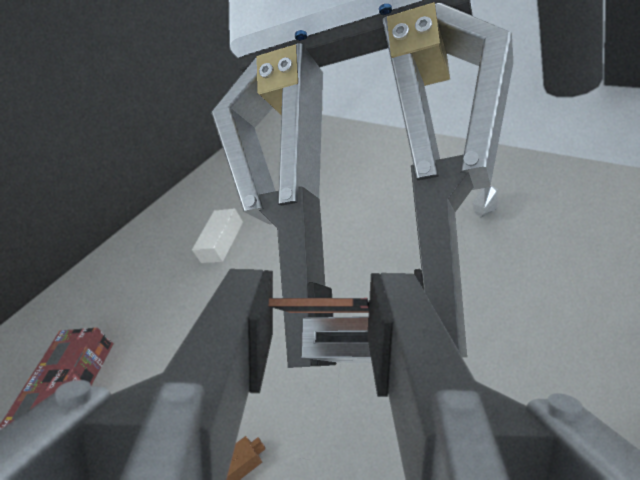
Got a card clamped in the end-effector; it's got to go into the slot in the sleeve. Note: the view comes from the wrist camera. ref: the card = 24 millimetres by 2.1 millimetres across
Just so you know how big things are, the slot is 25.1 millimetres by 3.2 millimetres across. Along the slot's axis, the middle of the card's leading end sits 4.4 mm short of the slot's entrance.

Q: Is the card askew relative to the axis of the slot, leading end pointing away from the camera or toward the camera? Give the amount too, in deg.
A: 16° away

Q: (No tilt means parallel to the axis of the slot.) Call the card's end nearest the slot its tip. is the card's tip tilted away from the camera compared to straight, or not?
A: yes

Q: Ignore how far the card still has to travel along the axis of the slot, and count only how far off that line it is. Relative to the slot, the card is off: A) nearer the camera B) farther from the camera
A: B

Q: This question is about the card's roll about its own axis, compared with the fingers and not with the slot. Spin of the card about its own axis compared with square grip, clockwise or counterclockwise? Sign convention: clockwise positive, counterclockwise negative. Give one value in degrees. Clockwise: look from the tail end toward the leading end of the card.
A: -1
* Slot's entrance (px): (353, 337)
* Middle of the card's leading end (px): (329, 309)
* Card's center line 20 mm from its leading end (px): (322, 305)
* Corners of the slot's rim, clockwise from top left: (315, 332), (394, 331), (394, 342), (314, 342)
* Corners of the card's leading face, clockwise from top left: (290, 305), (370, 305), (370, 313), (290, 312)
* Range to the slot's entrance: 15.6 cm
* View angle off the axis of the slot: 19°
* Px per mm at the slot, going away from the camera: 3.2
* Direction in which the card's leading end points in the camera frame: [0.12, 0.19, 0.98]
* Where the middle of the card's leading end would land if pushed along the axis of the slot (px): (335, 311)
